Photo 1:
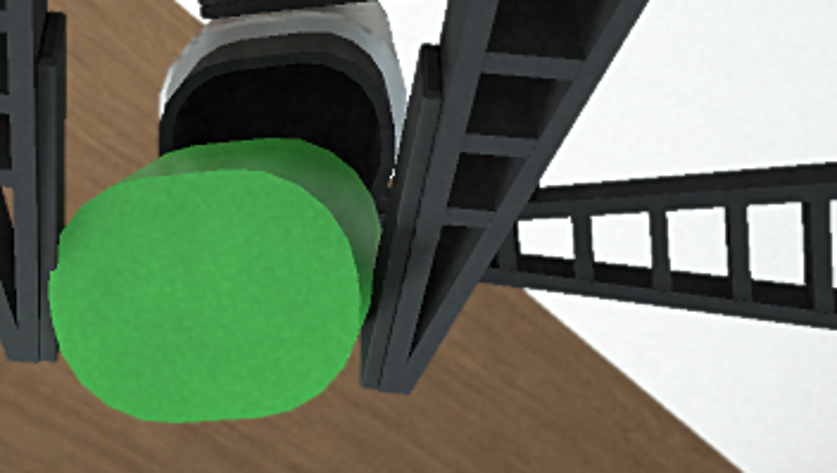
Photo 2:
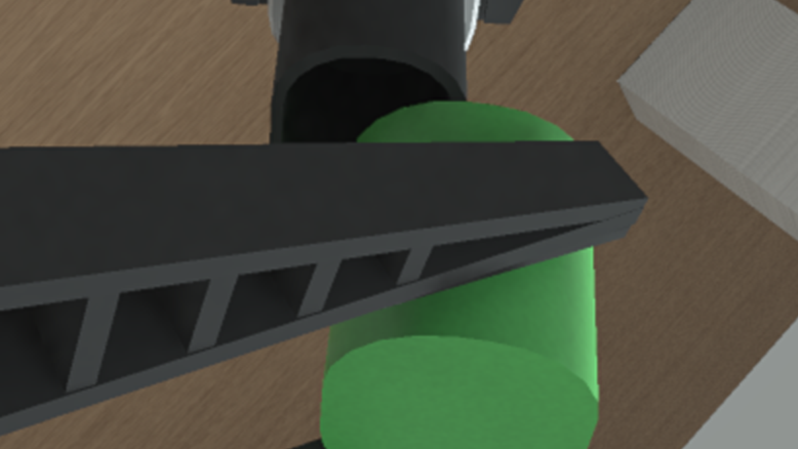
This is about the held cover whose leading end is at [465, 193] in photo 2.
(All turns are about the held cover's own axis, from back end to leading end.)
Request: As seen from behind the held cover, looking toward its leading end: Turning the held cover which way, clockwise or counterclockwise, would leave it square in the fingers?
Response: Clockwise
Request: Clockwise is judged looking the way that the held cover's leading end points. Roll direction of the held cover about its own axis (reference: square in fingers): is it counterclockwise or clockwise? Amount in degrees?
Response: Counterclockwise, 12.0°
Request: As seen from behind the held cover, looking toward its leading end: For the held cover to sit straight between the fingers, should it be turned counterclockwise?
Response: No
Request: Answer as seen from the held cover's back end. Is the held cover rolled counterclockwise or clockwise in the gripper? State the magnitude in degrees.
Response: Counterclockwise, 12.0°
